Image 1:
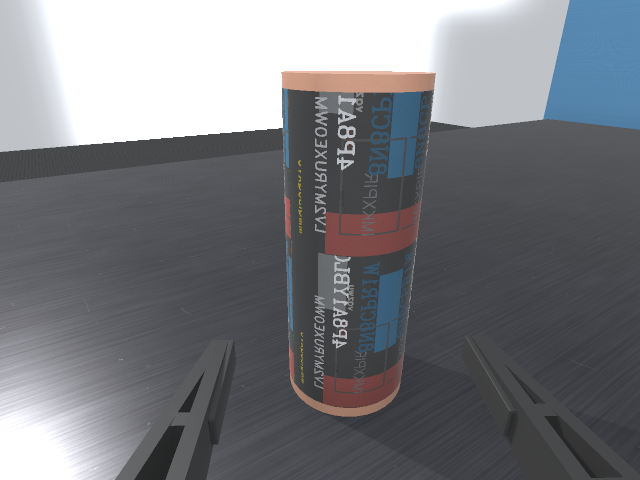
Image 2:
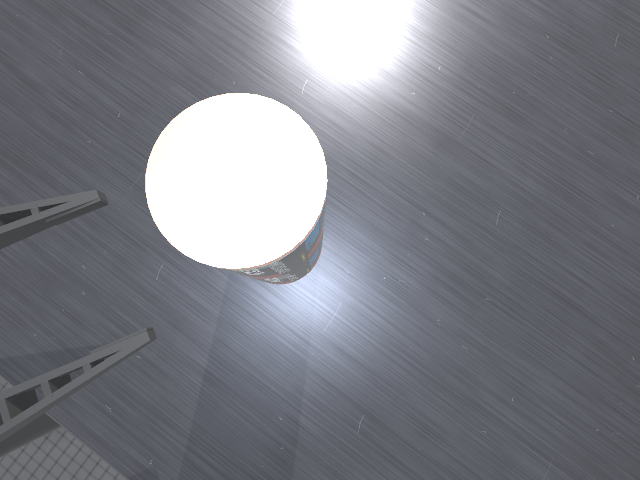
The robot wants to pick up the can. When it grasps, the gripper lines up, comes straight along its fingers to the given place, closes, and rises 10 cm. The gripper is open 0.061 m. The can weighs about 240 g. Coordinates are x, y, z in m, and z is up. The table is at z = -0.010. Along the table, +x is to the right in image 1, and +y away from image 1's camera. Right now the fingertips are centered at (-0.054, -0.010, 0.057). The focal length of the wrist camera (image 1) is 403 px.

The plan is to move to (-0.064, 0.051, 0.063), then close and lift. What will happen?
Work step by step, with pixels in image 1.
Open fingertips: (240, 239) and (393, 237)
Their height above the table: 0.073 m
Way in: a finger hits the can at (403, 247).
Answer: A finger hits the can on the way in.
